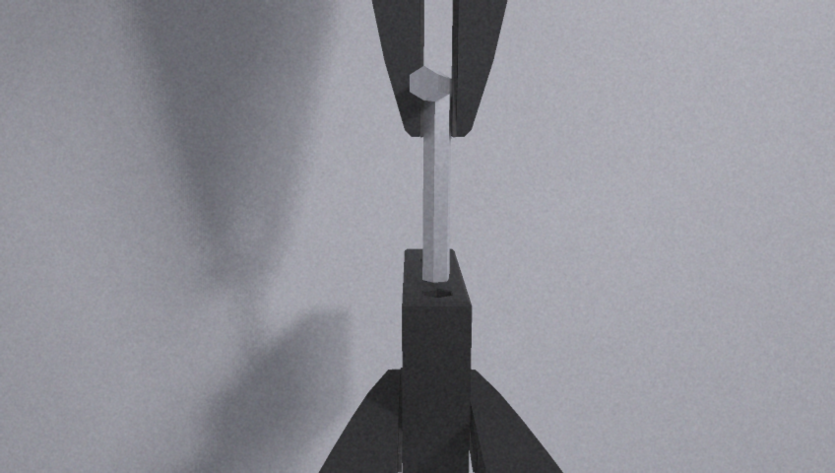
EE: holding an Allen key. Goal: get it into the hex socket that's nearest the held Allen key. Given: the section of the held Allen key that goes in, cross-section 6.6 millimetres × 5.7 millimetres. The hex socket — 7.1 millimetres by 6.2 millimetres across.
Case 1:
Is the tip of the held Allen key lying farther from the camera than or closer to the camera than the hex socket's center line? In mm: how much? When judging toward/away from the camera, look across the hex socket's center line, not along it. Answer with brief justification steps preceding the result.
Tip at [435, 280], hex socket at [437, 292]
Gap along the axis ≈ 1.5 mm
Pushed straight in, it lands at [435, 286]
Its miss has a component of 6.4 px farther from the camera
Scale that way ≈ 1.2 px/mm
Offset = 6.4 / 1.2 = 5.3 mm
Answer: Farther, 5.3 mm
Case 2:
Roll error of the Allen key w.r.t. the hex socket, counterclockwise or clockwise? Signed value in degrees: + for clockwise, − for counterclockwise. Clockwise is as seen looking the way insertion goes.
13
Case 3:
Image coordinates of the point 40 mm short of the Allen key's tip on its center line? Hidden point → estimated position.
[437, 104]
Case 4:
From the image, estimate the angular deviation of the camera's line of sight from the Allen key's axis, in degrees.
75°
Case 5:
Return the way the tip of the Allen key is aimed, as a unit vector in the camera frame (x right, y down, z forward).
[0.00, 0.98, 0.19]
